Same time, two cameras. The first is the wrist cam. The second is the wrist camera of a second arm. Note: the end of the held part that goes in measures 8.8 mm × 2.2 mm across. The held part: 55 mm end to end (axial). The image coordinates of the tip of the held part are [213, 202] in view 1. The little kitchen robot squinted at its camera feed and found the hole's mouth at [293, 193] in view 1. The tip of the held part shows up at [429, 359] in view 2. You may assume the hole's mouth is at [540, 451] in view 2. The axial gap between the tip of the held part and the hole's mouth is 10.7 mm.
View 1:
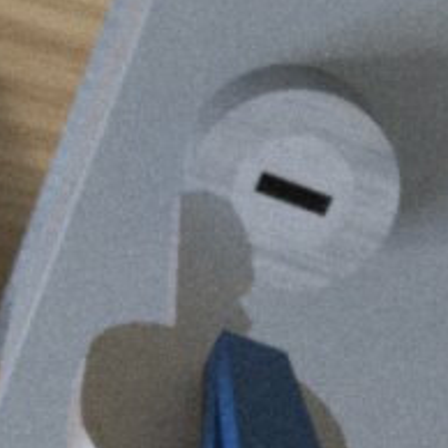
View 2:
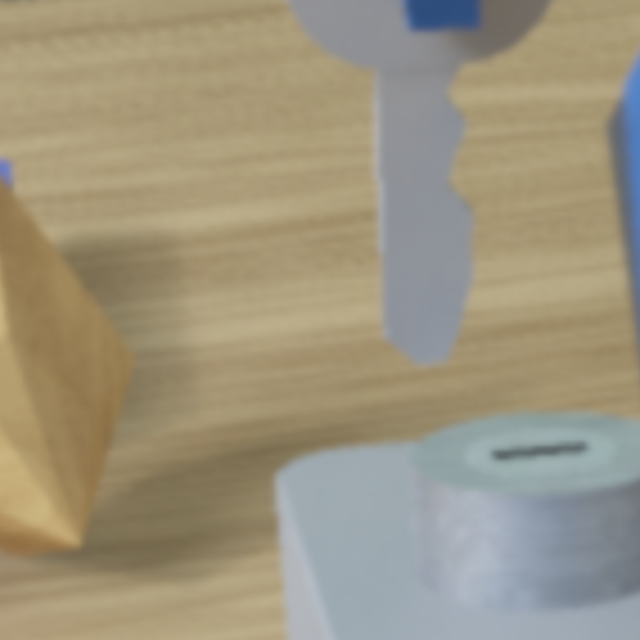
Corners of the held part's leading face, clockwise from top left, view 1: [206, 190], [228, 199], [220, 214], [198, 206]
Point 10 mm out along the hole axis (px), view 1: [302, 224]
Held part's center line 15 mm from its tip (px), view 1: [213, 273]
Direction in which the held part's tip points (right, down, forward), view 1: [-0.02, -0.57, 0.82]
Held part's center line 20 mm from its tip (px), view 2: [425, 162]
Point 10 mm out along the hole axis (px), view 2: [536, 353]
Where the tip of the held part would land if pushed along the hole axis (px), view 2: [435, 465]
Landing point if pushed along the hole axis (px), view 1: [209, 171]

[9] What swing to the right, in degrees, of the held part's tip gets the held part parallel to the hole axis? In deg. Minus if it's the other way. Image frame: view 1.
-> -5

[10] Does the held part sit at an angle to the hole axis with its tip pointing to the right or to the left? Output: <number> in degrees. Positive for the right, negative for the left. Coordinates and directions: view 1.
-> 5

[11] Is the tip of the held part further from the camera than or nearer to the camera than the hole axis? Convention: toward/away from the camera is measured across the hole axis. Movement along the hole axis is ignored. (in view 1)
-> Nearer

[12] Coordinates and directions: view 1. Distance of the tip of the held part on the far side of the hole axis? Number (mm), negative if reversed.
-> -5.1

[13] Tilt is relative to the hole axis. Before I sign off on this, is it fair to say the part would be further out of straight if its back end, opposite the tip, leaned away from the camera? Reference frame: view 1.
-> Yes

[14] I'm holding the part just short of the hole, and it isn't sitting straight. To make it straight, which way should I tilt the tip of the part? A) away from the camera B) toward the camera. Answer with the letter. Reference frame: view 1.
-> A

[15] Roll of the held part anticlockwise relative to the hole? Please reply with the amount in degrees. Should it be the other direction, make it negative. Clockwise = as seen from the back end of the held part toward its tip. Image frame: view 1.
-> -2

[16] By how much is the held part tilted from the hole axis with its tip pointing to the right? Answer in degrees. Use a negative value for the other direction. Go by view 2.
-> -2

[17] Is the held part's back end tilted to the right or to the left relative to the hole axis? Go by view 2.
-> Right
